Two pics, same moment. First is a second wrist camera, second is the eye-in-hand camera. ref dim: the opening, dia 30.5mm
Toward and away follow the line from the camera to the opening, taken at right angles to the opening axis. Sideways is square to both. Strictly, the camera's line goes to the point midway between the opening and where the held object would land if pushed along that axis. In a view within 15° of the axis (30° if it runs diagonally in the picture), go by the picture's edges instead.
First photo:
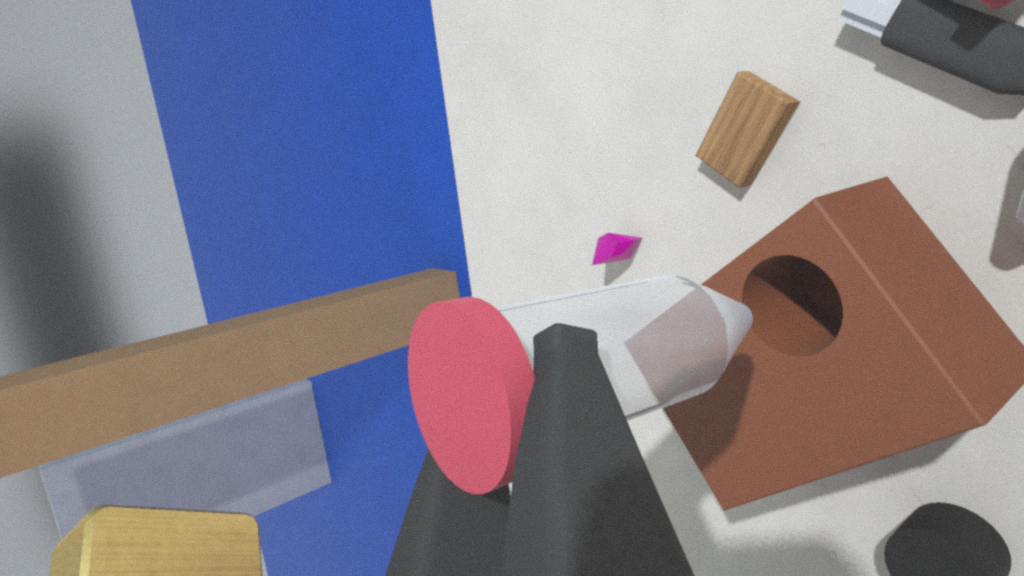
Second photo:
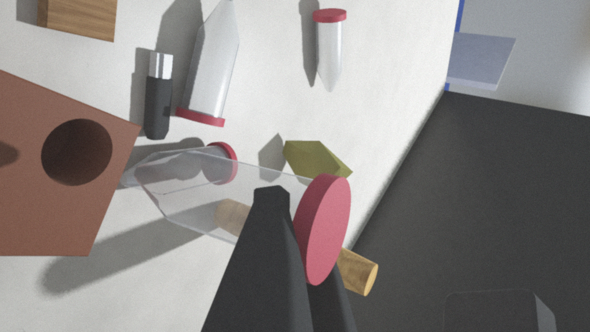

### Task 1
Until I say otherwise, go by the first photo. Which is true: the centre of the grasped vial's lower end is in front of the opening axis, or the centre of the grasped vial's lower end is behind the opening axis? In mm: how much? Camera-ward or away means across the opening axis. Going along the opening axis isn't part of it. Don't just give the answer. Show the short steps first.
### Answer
The first photo: tip at x=740, y=317, opening at x=789, y=306
The second photo: tip at x=141, y=173, opening at x=79, y=152
Let g be the gap along the axis, d the offset away from the first photo's camera, and s the offset downward in the first photo
s ≈ -2.9 mm
In the first photo it looks 11.4 mm out along the axis: 0.54 g + 0.84 d + 0.01 s = 11.4
In the second photo it looks 23.0 mm out along the axis: 0.54 g - 0.84 d + 0.06 s = 23.0
Solving: g = 32.0 mm, d = -7.0 mm
Answer: in front, 7.0 mm
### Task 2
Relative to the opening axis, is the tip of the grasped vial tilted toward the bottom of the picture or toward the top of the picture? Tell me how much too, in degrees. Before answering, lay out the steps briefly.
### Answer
Tip at x=740, y=317
50 mm back along its center line: x=597, y=357
If it were straight, that would be at x=604, y=379
The difference has a component of 23.2 px toward the top of the picture
At about 4.9 px/mm, that's 23.2 / 4.9 = 4.7 mm
Its rear end leans asin(4.7 / 50) = 5° that way, so its tip points toward the bottom of the picture
Answer: down, 5°
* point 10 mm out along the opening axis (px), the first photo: x=770, y=314
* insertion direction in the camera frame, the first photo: [0.78, -0.23, 0.59]
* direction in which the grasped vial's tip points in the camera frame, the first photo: [0.80, -0.14, 0.58]
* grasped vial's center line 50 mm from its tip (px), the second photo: x=239, y=202
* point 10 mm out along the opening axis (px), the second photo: x=92, y=159
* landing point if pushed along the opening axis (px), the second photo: x=96, y=152
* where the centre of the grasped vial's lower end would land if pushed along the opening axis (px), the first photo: x=803, y=288
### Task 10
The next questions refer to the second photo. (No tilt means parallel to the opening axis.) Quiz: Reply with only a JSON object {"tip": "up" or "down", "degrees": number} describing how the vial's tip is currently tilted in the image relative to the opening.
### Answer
{"tip": "down", "degrees": 5}
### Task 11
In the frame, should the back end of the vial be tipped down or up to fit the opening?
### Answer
down
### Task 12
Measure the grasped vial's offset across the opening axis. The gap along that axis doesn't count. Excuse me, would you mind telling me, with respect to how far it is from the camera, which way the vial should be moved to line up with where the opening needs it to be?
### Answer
Nearer the camera
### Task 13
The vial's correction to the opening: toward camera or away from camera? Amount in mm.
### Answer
Toward camera, 6.6 mm.
